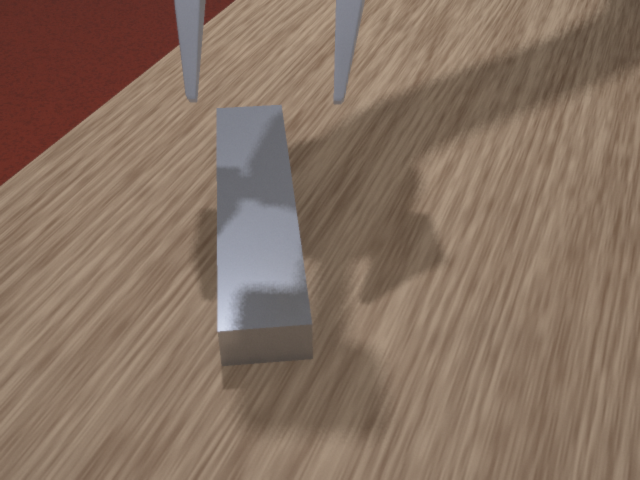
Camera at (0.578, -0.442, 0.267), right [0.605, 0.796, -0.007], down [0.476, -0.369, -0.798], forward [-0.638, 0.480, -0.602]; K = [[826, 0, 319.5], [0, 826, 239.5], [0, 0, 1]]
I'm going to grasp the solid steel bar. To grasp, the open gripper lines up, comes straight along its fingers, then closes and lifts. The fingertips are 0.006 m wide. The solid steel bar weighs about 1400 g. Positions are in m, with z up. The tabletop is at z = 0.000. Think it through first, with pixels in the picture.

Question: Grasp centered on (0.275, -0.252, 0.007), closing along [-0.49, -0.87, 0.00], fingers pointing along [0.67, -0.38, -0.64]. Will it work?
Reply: Open fingertips: (201, 233) and (324, 223)
Their height above the table: 0.007 m
Way in: clear.
The fingers overlap it by 0.026 m from their tips.
Width at the pads: 0.041 m
Once gripped, the pads press on it head-on.
Weight: about 1400 g
Center of mass: (256, 213)
The pads can hold that.
Answer: Yes
